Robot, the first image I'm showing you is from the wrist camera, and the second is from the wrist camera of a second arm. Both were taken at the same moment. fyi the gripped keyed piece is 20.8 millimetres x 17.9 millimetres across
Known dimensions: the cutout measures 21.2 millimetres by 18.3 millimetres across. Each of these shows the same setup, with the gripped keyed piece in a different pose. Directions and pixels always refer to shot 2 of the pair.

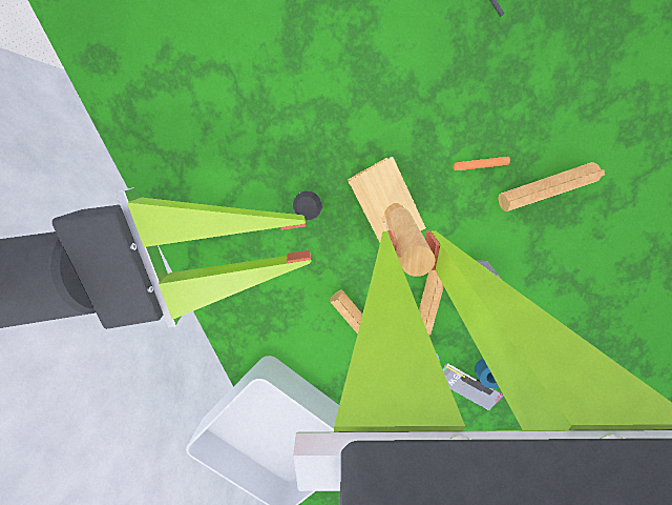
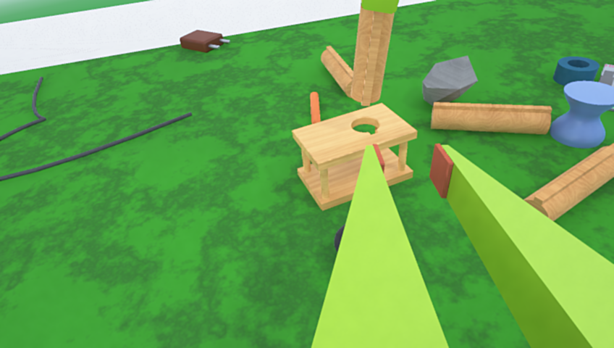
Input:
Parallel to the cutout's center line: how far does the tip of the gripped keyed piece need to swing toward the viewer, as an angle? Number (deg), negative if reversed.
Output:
3

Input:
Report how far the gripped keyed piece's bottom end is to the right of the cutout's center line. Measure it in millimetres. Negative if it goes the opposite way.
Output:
0

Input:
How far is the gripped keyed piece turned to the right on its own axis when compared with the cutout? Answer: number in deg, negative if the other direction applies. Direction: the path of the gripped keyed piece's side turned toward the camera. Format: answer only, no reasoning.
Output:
-28
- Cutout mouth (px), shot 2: (365, 124)
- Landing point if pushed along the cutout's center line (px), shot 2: (365, 124)

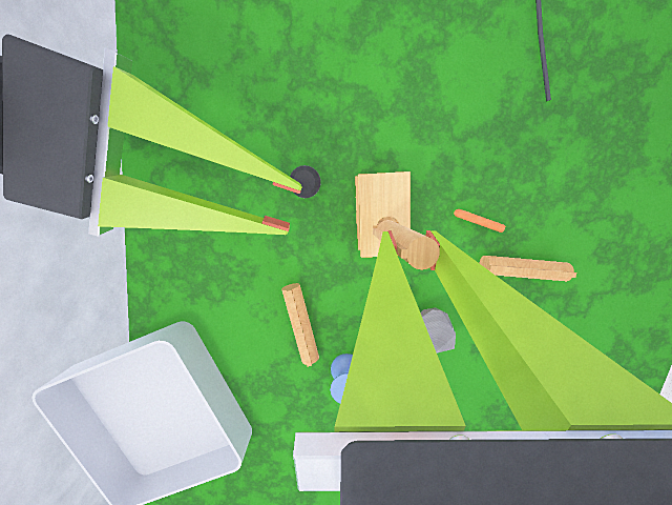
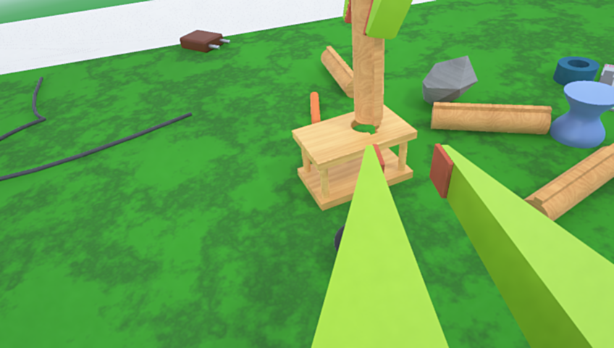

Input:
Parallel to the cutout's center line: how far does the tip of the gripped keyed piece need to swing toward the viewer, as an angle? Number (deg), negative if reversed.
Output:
-3

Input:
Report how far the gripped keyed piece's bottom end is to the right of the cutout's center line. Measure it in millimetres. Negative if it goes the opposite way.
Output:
2

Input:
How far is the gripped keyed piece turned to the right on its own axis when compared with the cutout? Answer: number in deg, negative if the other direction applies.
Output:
-3
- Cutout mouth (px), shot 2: (365, 124)
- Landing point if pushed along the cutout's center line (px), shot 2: (368, 124)

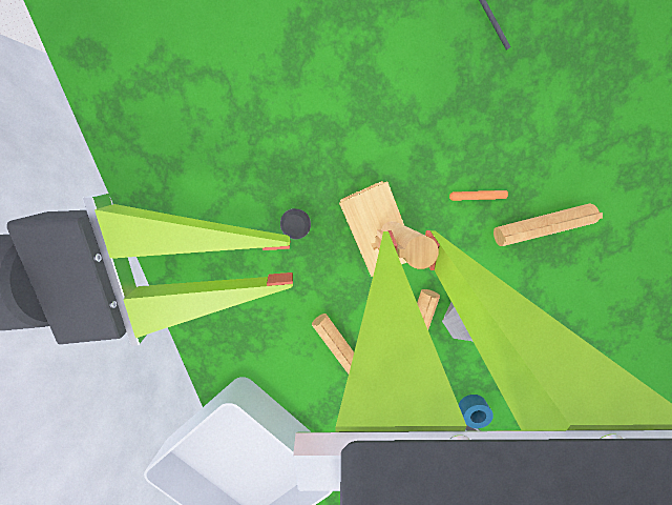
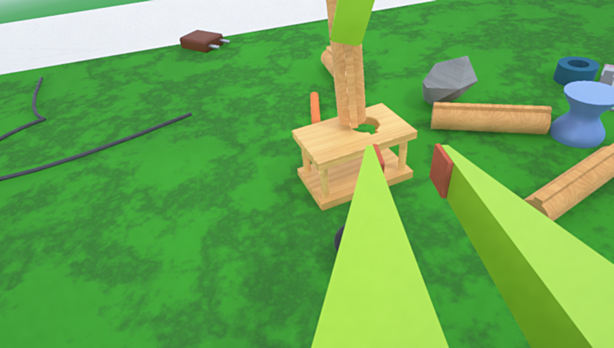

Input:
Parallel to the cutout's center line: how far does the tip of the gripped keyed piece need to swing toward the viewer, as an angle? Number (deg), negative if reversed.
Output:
-2

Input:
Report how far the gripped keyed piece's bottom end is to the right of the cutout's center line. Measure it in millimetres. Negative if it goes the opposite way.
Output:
-8

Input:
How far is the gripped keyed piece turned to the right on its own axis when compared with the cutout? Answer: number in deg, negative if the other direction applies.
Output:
-21
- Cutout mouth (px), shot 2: (365, 124)
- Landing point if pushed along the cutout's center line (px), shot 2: (352, 122)

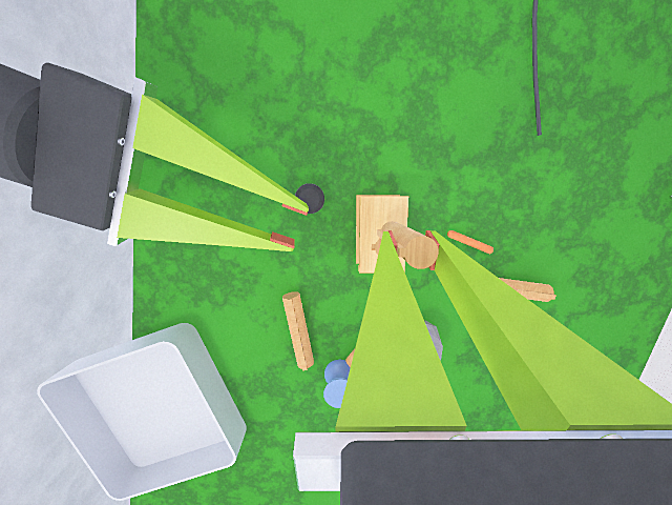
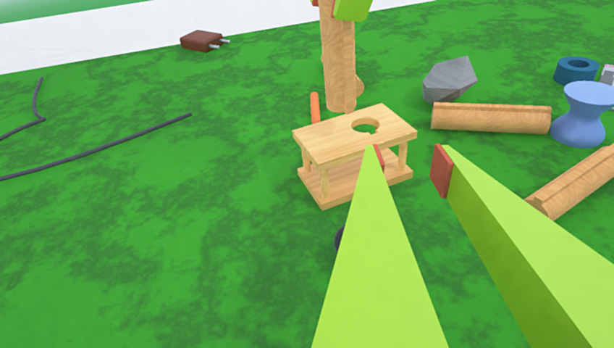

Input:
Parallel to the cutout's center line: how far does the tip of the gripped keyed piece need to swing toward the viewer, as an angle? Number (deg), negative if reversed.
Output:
1

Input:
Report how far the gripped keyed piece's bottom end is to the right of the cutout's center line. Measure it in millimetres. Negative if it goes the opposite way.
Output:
-15

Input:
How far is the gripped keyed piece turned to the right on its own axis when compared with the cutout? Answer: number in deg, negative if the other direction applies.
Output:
0
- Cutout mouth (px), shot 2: (365, 124)
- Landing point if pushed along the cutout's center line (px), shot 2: (342, 130)

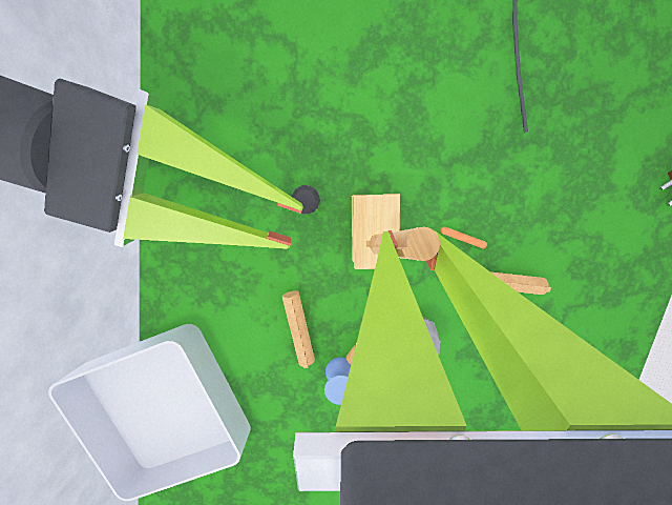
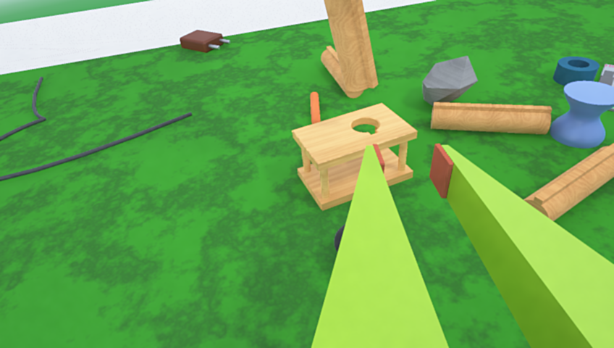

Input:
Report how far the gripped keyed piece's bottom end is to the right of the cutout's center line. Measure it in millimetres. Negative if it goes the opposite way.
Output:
-3

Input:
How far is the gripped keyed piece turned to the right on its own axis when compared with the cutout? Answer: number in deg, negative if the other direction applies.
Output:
23
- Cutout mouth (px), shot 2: (365, 124)
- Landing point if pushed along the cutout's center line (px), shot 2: (359, 125)

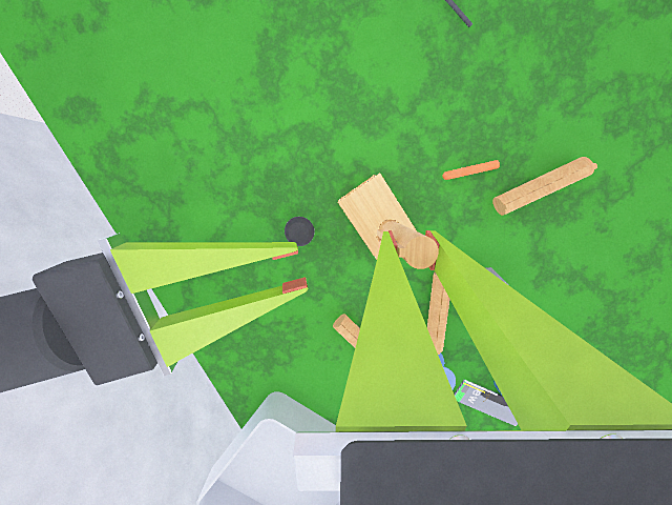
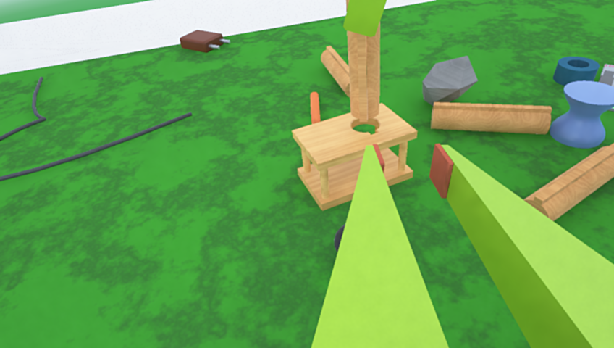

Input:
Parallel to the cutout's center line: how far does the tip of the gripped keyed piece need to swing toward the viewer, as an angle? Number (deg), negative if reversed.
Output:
-1

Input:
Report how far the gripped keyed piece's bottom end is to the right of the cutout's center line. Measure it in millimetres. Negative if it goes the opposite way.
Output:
0

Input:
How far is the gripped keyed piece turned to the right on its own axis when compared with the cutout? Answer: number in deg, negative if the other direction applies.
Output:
-34
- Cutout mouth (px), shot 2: (365, 124)
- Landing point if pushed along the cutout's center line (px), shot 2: (365, 124)
